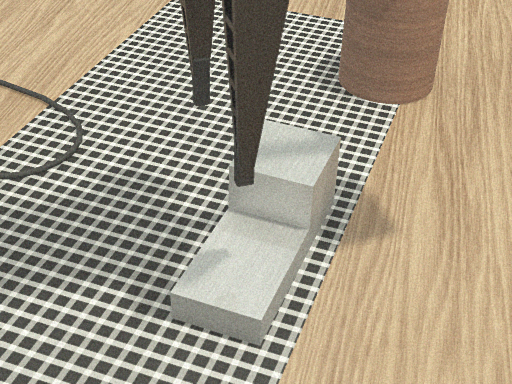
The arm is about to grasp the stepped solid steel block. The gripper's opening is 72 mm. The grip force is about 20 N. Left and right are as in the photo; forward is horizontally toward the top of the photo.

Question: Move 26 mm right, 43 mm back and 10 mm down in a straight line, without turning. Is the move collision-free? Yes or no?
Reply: Yes
